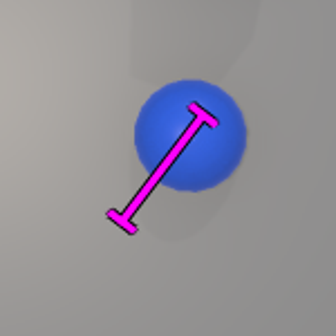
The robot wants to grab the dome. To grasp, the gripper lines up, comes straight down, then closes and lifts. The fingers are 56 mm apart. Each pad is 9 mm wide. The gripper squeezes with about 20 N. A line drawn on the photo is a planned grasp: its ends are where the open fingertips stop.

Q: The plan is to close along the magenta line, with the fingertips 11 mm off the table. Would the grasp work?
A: No.
